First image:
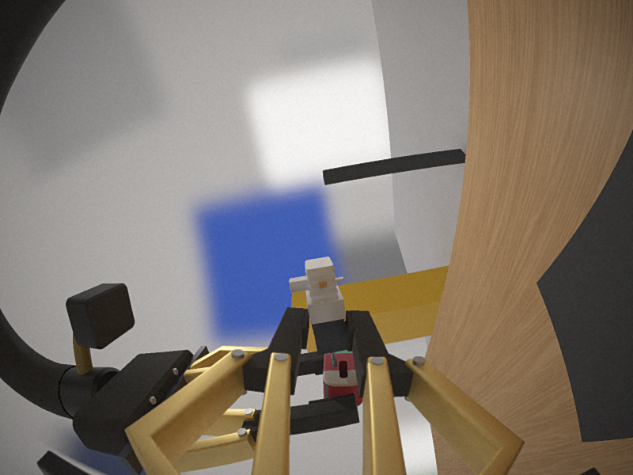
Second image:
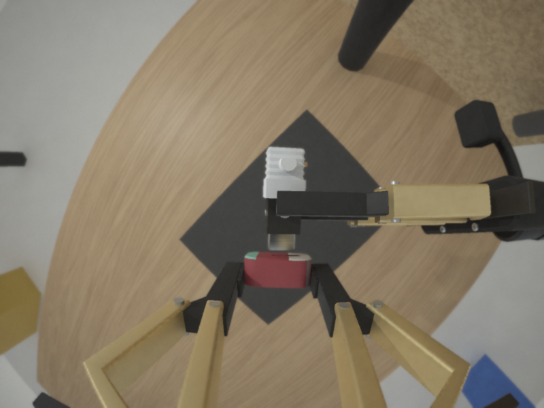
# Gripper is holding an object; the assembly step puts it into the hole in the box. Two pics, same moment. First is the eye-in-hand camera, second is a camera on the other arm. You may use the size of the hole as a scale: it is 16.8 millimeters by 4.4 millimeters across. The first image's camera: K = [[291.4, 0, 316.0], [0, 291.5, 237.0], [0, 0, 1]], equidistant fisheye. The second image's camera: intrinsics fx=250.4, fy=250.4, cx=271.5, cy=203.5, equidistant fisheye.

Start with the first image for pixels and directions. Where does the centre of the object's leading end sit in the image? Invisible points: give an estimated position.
(333, 359)
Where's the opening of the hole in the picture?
(343, 369)
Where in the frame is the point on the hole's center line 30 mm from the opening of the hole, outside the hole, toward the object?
(343, 318)
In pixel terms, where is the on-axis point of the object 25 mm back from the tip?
(327, 318)
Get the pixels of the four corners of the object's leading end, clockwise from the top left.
(330, 353), (334, 353), (337, 366), (333, 367)
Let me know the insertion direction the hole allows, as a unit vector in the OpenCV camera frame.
[0.04, 0.99, 0.15]
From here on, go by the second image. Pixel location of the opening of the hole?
(286, 255)
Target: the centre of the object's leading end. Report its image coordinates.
(281, 249)
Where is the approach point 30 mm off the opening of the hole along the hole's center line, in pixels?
(287, 202)
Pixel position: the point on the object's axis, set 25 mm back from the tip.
(283, 203)
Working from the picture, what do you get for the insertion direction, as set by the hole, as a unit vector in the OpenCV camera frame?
[-0.03, 1.00, -0.04]
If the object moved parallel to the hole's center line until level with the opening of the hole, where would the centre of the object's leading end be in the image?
(280, 256)
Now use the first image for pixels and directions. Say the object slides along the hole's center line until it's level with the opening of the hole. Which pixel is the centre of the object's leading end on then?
(333, 366)
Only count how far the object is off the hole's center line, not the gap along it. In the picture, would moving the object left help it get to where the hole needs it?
No
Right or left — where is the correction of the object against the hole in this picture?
Right
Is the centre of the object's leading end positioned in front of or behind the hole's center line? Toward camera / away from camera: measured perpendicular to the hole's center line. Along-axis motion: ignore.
Behind
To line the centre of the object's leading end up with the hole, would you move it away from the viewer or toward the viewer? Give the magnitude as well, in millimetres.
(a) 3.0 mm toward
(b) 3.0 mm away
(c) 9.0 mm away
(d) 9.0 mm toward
a
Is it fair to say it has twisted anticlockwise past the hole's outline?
Yes
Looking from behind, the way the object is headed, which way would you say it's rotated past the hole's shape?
Counterclockwise.
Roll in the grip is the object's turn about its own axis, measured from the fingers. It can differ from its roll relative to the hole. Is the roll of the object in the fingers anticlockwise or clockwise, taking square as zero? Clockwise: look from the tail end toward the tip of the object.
Anticlockwise
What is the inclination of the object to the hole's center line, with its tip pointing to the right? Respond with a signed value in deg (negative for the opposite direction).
6
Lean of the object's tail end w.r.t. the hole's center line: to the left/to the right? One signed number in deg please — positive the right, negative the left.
-6
